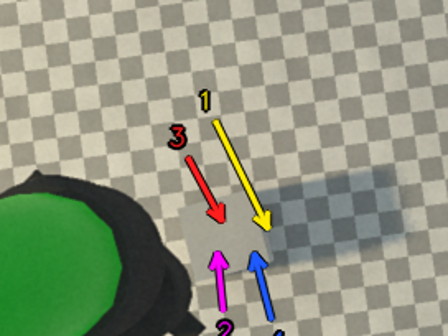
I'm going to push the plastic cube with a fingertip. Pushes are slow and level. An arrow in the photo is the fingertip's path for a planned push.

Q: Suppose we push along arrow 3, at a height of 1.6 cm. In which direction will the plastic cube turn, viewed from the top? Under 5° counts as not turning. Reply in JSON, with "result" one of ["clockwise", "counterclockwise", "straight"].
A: {"result": "straight"}
